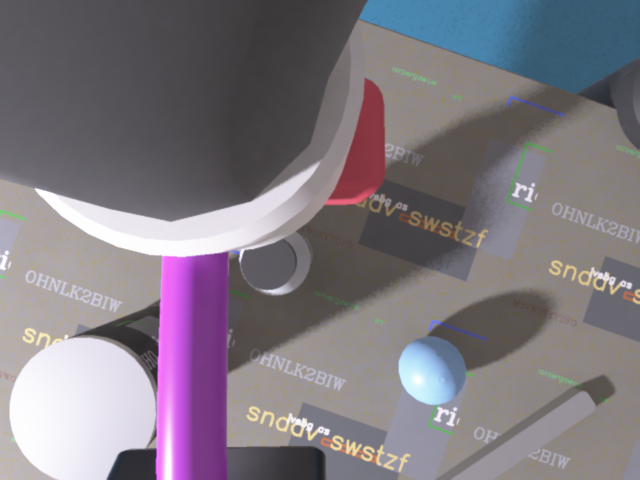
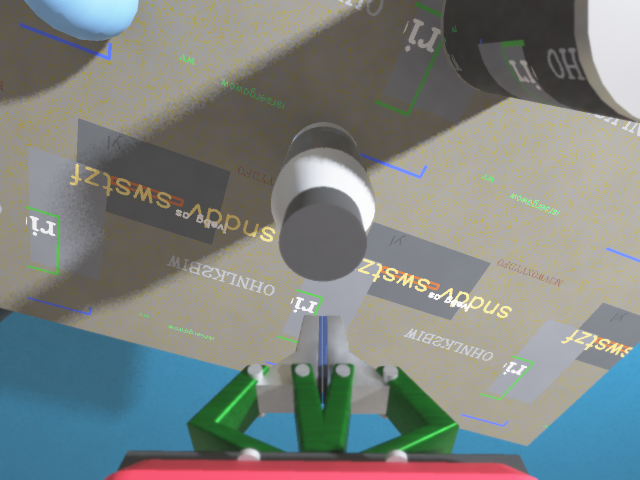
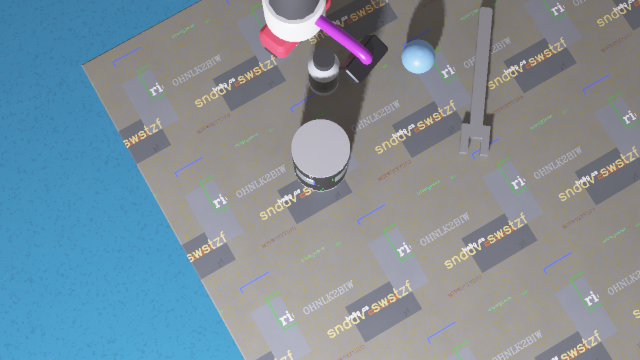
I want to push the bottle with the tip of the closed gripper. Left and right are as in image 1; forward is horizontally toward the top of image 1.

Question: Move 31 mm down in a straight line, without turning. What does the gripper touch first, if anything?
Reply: Nothing
